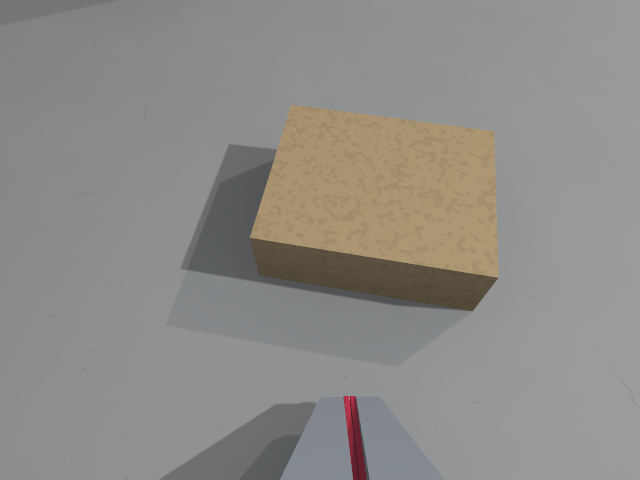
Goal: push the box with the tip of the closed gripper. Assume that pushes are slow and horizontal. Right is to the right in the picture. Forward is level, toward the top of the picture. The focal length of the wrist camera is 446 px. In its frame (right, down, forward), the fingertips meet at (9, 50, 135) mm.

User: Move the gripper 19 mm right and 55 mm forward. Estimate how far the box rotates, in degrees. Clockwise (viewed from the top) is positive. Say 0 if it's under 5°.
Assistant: -14

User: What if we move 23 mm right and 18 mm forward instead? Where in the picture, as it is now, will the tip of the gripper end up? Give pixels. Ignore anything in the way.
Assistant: (419, 346)

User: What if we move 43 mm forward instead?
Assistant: (344, 277)
